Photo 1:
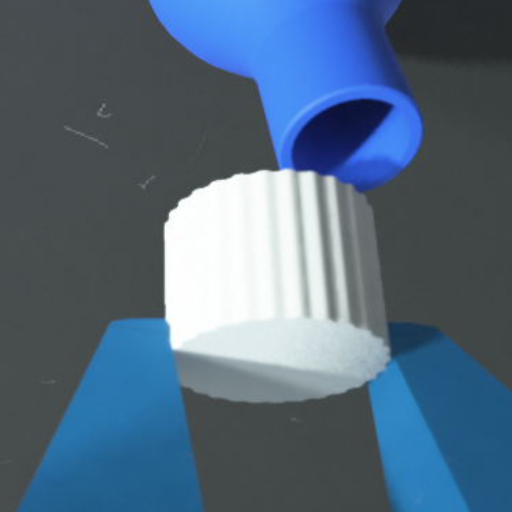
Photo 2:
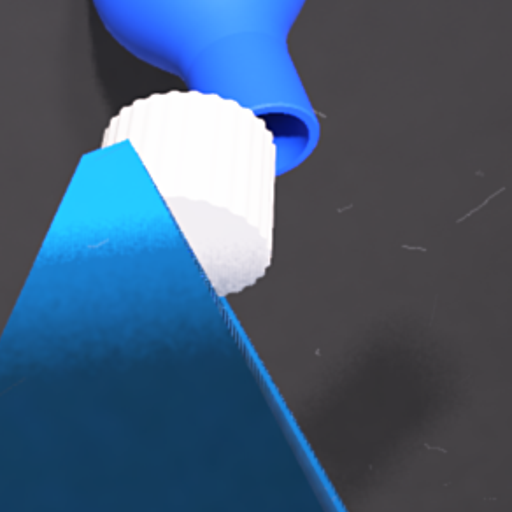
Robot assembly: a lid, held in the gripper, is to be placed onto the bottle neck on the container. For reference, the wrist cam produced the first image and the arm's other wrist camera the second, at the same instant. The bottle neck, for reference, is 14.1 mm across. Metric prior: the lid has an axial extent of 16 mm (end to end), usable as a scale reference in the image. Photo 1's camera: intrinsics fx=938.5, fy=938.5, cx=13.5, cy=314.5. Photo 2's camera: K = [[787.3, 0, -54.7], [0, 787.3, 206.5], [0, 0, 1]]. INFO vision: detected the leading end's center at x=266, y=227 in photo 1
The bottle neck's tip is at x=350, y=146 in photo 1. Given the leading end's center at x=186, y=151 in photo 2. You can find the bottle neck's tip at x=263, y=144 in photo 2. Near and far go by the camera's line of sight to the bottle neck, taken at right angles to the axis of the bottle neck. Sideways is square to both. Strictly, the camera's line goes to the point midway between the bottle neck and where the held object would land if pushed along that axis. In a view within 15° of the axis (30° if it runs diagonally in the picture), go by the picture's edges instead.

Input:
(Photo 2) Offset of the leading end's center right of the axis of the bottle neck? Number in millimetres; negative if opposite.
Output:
-9
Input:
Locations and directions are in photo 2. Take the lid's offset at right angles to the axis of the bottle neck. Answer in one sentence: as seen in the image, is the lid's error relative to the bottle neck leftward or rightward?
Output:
Its error is leftward.
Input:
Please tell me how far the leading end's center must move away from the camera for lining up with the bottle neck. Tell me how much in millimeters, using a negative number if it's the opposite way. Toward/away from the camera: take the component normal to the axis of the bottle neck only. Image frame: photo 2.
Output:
6
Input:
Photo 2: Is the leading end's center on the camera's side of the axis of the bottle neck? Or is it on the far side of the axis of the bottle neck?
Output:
camera's side
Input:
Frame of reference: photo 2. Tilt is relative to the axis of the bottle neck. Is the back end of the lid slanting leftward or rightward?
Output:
It slants leftward.
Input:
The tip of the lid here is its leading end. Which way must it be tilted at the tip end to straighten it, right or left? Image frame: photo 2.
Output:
left
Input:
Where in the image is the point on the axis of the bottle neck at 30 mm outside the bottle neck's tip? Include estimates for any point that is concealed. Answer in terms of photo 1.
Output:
x=433, y=387
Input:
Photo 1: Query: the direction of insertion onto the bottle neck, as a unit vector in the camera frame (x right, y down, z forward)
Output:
[0.02, -0.75, 0.66]
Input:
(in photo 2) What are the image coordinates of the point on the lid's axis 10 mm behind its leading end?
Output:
x=178, y=213
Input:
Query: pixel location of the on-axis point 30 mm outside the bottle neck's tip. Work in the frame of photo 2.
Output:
x=333, y=342
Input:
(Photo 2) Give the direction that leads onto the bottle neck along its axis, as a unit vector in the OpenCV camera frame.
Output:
[0.02, -0.75, 0.66]
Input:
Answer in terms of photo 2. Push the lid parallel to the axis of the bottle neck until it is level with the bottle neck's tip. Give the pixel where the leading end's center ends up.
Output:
x=181, y=135
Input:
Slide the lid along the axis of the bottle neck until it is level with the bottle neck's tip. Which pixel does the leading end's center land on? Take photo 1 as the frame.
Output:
x=261, y=208
